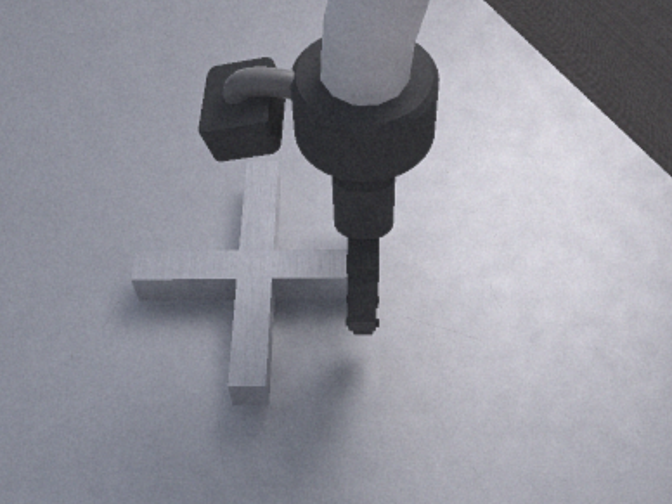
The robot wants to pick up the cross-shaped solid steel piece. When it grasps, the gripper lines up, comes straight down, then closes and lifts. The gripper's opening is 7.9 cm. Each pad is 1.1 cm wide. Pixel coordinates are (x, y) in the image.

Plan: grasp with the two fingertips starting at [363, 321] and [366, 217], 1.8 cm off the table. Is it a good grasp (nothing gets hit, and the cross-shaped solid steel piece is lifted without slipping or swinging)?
No.
